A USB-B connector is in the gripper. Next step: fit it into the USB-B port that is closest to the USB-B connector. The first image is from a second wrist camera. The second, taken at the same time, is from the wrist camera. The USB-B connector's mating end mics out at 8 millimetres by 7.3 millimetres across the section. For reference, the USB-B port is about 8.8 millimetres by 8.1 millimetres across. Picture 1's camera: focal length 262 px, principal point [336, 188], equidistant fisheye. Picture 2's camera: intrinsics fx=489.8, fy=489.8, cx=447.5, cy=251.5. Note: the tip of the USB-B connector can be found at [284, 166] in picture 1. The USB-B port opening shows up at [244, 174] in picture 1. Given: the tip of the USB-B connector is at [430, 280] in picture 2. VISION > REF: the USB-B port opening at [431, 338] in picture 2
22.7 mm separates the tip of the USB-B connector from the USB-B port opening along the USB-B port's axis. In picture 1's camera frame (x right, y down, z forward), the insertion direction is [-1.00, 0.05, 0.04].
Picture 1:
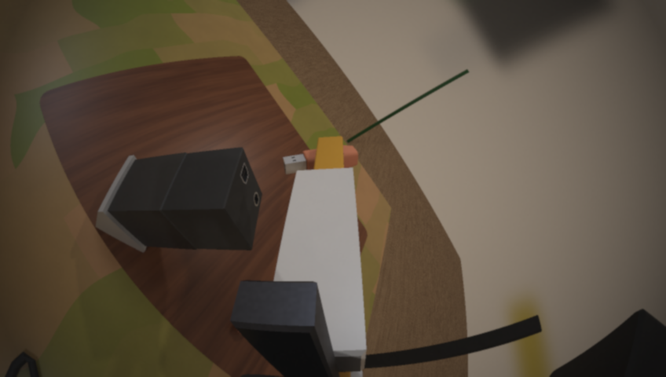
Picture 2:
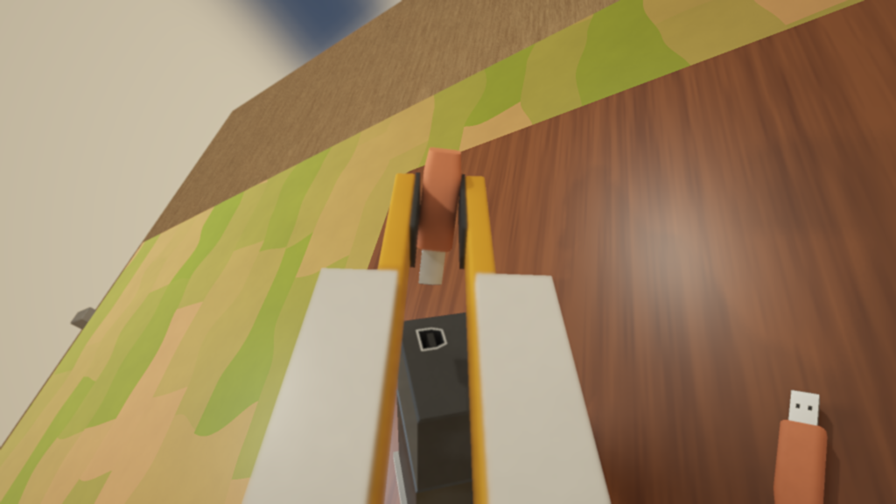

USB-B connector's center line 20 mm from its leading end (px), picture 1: [318, 160]
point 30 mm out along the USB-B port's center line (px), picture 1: [296, 171]
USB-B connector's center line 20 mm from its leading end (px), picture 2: [437, 220]
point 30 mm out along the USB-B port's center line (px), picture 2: [433, 270]
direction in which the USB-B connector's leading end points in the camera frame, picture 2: [-0.12, 0.95, 0.30]
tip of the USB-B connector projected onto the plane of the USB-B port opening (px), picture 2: [429, 330]
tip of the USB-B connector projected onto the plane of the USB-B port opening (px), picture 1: [246, 168]
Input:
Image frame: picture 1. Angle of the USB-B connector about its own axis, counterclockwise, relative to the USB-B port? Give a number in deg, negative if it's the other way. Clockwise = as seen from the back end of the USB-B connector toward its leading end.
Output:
-14
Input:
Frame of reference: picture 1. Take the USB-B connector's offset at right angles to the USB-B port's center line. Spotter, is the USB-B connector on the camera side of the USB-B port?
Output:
No
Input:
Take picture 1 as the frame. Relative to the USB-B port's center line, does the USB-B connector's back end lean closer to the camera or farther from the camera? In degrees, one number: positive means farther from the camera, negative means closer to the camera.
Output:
18
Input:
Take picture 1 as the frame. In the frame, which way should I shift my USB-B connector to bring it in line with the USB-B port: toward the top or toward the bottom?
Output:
bottom
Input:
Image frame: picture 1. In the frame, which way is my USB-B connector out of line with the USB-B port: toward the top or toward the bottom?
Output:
top
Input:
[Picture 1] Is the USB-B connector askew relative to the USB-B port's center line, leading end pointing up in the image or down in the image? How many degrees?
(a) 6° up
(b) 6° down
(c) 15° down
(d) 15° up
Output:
b
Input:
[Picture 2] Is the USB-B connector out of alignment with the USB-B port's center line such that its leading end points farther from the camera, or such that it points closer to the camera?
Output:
closer
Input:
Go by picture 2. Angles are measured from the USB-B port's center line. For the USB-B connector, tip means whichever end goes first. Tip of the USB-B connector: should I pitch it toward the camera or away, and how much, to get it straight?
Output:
Away, 19°
